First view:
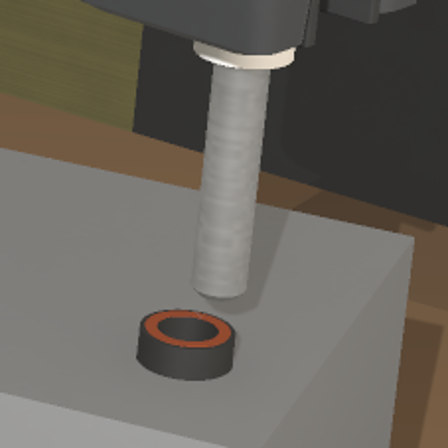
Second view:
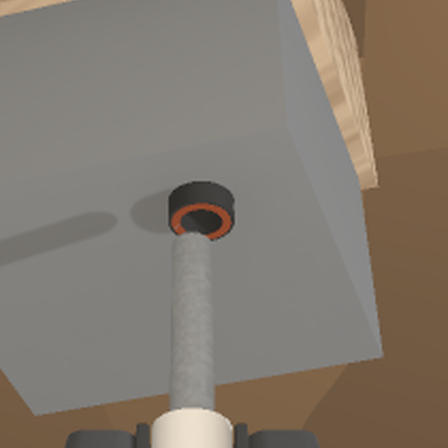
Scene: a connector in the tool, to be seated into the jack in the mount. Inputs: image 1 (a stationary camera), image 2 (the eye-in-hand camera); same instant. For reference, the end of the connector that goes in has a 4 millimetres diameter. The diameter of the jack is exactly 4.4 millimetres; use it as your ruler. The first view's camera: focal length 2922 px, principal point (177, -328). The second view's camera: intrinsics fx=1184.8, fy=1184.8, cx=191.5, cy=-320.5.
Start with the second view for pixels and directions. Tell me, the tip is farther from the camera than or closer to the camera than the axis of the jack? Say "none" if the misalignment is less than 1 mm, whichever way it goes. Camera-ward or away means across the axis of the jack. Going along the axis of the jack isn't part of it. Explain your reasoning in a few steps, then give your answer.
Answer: The second view: tip at (192, 239), jack at (201, 222)
The first view: tip at (217, 293), jack at (187, 329)
Let g be the gap along the axis, d the offset away from the second view's camera, and s the offset to the right in the second view
s ≈ -1.0 mm
In the second view it looks 1.6 mm out along the axis: 0.83 g + 0.55 d = 1.6
In the first view it looks 1.8 mm across the axis (right is positive): -0.84 d - 0.54 s = 1.8
Solving: g = 2.9 mm, d = -1.5 mm
Answer: closer

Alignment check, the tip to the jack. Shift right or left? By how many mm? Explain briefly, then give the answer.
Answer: Tip at (192, 239), jack at (201, 222)
Gap along the axis ≈ 3.0 mm
Pushed straight in, it lands at (192, 212)
Its miss has a component of 9.3 px left
Scale that way ≈ 9.68 px/mm
Offset = 9.3 / 9.68 = 1.0 mm
Answer: 1.0 mm right

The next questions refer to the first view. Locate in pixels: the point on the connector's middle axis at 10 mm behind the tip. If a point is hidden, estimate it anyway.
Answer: (231, 160)

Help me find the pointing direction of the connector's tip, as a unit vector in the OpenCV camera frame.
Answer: [-0.10, 0.98, 0.19]

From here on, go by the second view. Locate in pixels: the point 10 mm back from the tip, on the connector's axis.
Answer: (192, 338)

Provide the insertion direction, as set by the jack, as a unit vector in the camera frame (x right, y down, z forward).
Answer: [0.00, -0.53, 0.85]

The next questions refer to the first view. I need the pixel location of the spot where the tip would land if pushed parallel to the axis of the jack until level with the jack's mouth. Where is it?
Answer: (213, 332)

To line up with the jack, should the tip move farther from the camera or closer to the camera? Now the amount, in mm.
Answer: 0.0 mm
